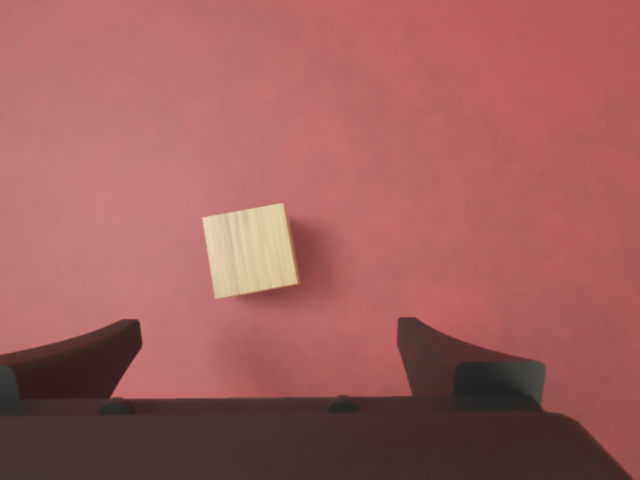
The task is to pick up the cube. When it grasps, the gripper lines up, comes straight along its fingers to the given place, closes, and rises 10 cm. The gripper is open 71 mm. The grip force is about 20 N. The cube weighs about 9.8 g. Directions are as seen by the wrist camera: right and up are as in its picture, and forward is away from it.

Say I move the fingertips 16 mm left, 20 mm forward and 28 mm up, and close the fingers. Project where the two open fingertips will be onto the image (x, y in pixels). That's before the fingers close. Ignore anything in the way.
(120, 234) and (337, 233)

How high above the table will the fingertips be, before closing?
18 mm

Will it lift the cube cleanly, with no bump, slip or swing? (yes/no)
yes
